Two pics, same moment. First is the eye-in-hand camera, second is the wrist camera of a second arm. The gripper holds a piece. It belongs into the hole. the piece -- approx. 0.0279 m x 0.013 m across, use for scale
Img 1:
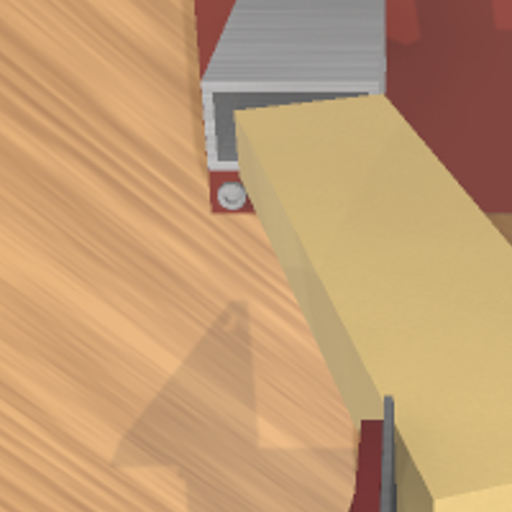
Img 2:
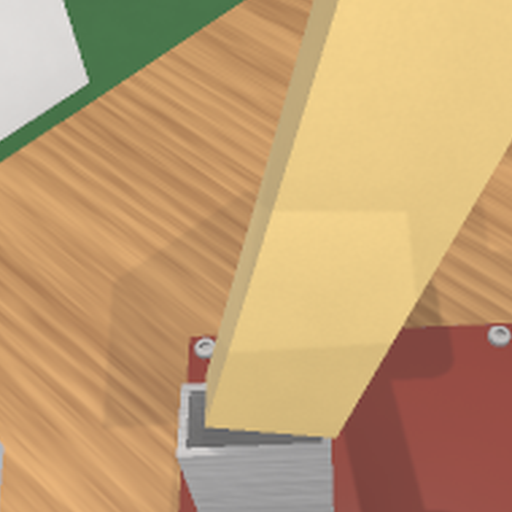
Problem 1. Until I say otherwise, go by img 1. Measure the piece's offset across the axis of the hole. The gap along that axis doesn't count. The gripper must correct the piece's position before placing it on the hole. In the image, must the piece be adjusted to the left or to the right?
To the left

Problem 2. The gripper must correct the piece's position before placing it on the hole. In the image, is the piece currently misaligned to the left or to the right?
To the right

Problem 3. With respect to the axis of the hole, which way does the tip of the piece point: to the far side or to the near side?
Far side

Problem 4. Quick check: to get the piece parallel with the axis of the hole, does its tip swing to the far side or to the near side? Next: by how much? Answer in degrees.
Near side, 5°

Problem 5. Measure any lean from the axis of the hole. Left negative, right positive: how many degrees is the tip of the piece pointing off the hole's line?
-16°

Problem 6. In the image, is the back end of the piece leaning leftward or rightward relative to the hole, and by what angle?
Rightward, 16°

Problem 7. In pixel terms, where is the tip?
(311, 135)

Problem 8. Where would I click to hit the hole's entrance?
(292, 126)

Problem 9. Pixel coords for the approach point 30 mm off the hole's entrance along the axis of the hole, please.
(277, 193)

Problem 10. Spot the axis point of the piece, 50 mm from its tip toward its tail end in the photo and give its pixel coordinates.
(383, 247)

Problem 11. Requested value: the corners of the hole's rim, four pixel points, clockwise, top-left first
(212, 91), (368, 91), (370, 160), (217, 161)

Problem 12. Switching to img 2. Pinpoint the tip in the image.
(271, 405)

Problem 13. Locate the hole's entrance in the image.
(254, 416)

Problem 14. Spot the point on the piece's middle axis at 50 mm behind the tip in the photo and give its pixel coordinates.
(336, 253)

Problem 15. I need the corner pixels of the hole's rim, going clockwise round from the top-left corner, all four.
(189, 391), (320, 385), (322, 442), (186, 448)

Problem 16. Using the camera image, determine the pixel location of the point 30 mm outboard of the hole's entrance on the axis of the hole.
(239, 338)

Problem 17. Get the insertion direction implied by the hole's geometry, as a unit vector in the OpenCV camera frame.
[0.04, 0.55, 0.83]

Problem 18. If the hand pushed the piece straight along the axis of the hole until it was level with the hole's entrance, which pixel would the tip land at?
(272, 415)

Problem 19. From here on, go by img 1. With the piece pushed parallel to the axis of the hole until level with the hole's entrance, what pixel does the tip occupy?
(313, 126)
